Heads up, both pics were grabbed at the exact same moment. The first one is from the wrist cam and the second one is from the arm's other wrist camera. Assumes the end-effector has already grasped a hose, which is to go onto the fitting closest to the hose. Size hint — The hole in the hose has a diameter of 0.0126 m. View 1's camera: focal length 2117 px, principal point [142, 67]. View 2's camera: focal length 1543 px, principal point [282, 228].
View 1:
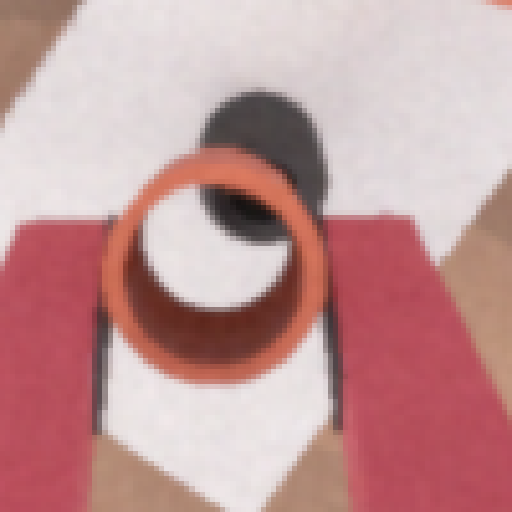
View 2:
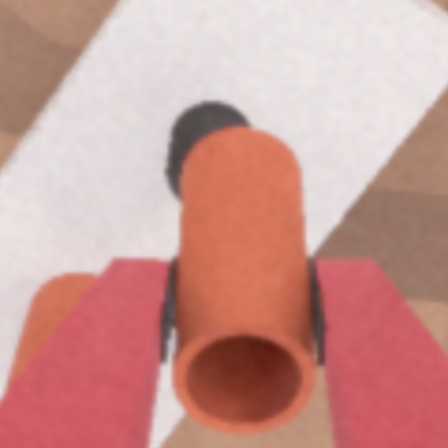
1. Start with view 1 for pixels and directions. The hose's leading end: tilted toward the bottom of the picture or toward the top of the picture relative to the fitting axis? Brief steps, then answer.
Leading end at [217, 235]
30 mm back along its center line: [214, 263]
If it were straight, that would be at [219, 344]
The difference has a component of 78.1 px toward the top of the picture
At about 13.03 px/mm, that's 78.1 / 13.03 = 6.0 mm
Its rear end leans asin(6.0 / 30) = 12° that way, so its leading end points toward the bottom of the picture
=> down

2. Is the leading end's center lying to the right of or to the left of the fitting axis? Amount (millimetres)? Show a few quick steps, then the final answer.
Leading end at [217, 235], fitting at [264, 191]
Gap along the axis ≈ 5.0 mm
Pushed straight on, it lands at [216, 220]
Its miss has a component of 47.0 px left
Scale that way ≈ 11.13 px/mm
Offset = 47.0 / 11.13 = 4.2 mm
=> 4.2 mm left

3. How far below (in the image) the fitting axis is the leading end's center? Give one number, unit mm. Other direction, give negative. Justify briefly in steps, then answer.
Leading end at [217, 235], fitting at [264, 191]
Gap along the axis ≈ 5.0 mm
Pushed straight on, it lands at [216, 220]
Its miss has a component of 29.3 px toward the bottom of the picture
Scale that way ≈ 10.78 px/mm
Offset = 29.3 / 10.78 = 2.7 mm
=> +2.7
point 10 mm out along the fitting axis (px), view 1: [267, 220]
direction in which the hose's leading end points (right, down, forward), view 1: [0.04, 0.01, 1.00]
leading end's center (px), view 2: [242, 177]
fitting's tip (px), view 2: [209, 182]
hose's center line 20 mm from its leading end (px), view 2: [242, 270]
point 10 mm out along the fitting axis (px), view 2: [208, 211]
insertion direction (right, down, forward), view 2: [-0.02, -0.40, 0.92]
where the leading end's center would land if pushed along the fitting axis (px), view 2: [242, 163]

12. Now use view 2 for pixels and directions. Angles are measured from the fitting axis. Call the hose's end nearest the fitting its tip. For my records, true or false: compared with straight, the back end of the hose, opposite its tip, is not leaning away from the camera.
False

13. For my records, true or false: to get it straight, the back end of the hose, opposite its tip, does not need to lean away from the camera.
True
